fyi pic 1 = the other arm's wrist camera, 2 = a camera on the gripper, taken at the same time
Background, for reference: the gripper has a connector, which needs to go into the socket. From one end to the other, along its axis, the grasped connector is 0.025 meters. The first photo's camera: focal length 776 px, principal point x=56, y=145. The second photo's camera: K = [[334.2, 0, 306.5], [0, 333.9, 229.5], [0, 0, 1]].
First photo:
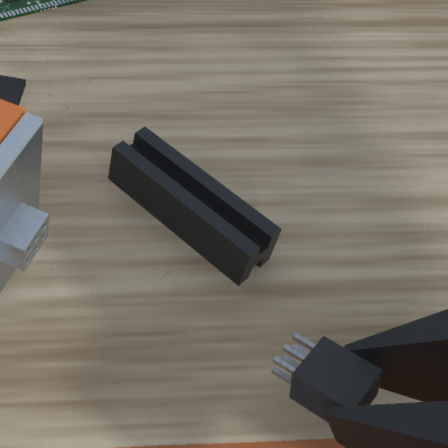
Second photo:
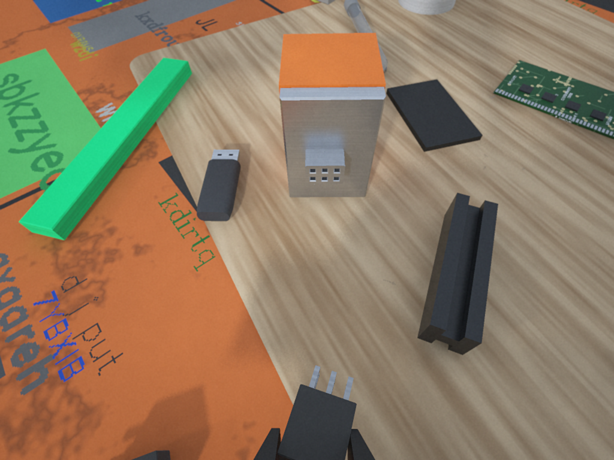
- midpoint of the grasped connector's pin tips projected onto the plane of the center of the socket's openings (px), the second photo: x=327, y=179
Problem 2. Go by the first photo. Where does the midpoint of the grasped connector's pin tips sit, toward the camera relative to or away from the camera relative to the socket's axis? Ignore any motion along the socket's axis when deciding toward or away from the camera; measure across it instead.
away
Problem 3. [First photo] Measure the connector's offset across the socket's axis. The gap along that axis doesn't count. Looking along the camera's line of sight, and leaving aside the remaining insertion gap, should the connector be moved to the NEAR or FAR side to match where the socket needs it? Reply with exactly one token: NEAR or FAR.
NEAR
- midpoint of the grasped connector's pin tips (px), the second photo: x=333, y=375
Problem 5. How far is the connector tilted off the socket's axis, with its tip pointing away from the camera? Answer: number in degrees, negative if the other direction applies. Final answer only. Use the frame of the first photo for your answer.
20
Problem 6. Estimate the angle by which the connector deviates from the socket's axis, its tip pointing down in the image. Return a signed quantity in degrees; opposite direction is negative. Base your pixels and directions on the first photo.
-8
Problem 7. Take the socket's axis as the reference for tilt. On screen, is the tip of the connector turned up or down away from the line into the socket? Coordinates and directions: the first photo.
up
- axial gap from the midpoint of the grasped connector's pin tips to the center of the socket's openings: 78.7 mm
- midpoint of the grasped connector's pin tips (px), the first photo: x=283, y=352
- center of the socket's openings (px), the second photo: x=324, y=175
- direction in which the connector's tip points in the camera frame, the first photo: [-0.71, -0.38, 0.59]
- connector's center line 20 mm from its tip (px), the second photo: x=313, y=449
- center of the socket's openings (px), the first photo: x=36, y=242
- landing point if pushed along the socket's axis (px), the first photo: x=38, y=245
